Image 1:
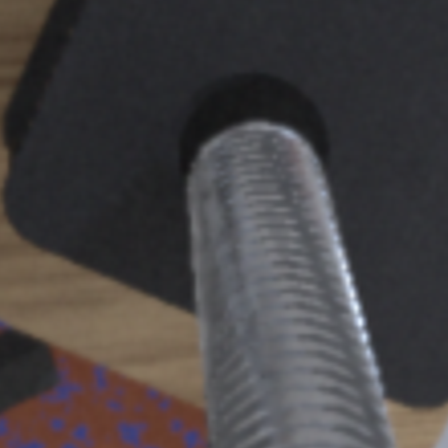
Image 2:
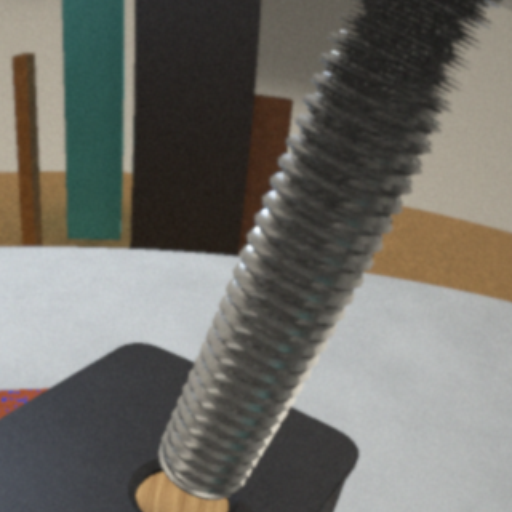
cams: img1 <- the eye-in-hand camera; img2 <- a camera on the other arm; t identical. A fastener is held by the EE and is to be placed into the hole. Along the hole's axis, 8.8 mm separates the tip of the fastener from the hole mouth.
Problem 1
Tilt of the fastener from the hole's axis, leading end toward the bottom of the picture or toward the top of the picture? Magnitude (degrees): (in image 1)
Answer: 13 degrees up
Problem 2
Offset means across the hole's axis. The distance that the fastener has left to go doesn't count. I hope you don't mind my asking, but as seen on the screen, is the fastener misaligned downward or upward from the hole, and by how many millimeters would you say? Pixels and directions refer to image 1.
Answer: Downward, 2.7 mm
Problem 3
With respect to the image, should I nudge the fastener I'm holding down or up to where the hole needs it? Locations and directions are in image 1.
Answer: up
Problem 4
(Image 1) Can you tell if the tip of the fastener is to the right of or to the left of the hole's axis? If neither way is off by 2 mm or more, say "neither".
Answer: neither
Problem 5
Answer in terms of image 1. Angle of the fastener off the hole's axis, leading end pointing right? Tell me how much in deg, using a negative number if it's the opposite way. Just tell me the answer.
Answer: 5
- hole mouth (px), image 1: x=247, y=153
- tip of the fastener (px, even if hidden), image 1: x=255, y=181
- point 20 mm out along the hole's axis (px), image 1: x=271, y=176
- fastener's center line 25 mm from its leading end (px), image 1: x=268, y=256
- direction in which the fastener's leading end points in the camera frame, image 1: [0.09, -0.42, 0.90]
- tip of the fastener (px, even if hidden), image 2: x=200, y=465
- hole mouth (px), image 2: x=183, y=491
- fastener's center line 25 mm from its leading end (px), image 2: x=244, y=380
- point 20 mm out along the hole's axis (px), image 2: x=194, y=419
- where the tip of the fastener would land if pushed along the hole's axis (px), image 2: x=195, y=495
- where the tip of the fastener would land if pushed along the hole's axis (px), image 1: x=245, y=170
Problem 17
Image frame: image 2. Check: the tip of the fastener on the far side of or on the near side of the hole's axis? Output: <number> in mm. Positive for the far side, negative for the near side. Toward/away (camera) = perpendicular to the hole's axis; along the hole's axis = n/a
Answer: -0.4
